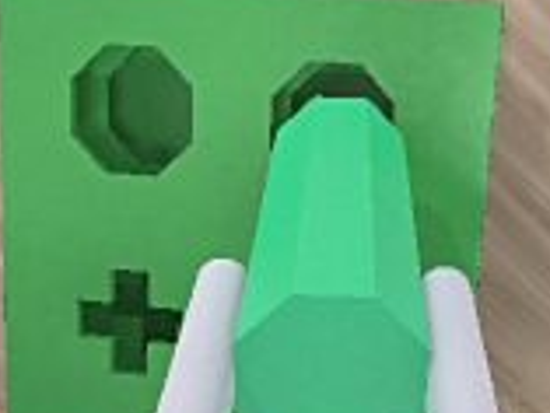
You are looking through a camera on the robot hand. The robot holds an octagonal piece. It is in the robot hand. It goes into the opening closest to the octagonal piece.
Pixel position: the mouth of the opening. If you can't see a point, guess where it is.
[331, 126]

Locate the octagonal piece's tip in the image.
[339, 159]

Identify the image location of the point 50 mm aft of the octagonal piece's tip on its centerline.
[335, 260]

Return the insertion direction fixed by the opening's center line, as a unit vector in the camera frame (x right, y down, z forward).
[0.15, -0.24, 0.96]

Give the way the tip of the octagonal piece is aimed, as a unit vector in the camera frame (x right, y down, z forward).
[0.00, -0.50, 0.87]

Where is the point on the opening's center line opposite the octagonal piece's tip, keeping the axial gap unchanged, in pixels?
[320, 128]

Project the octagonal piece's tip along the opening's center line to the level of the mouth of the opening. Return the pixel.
[349, 154]

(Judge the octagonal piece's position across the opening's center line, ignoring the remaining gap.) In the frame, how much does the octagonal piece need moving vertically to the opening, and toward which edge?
6 mm, toward the top edge

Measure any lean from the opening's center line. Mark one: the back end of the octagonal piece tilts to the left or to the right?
right

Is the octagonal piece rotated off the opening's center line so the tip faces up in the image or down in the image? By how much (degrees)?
Up, 16 degrees

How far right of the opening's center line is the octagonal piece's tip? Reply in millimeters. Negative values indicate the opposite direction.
+4

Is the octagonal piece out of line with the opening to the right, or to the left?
right
